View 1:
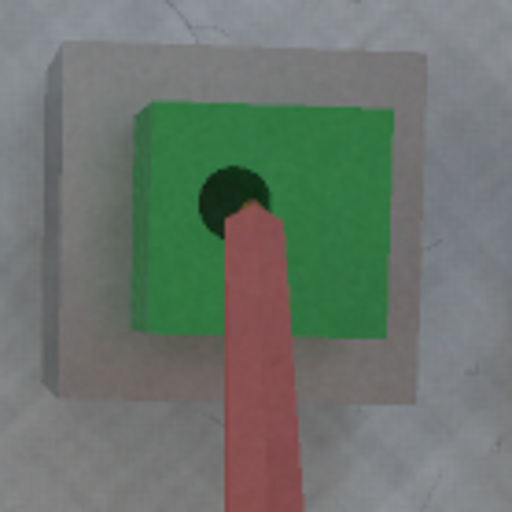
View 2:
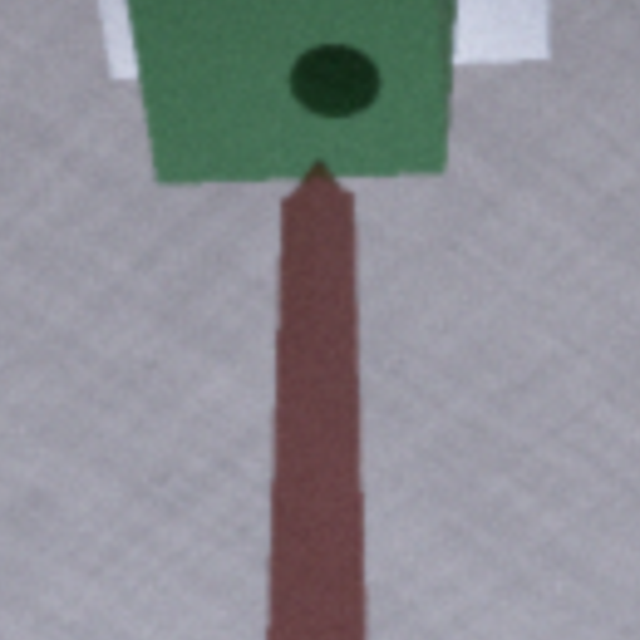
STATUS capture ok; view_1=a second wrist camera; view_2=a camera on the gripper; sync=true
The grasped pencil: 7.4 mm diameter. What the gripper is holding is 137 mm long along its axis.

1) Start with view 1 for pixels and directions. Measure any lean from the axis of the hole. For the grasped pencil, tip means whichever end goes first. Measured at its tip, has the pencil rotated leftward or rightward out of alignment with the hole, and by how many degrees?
Rightward, 6°
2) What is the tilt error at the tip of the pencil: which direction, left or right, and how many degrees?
Right, 6°
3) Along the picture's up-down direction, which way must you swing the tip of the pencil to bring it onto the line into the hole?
Downward
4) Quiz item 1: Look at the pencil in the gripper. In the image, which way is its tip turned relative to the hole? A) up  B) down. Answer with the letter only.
A
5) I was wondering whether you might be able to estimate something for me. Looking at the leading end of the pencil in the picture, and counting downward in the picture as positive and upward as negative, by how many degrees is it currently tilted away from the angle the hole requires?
-19°
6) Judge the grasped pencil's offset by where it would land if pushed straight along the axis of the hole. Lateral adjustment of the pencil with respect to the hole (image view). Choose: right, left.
Left
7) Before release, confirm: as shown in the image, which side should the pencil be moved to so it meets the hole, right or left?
Left
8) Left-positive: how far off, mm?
-0.7 mm
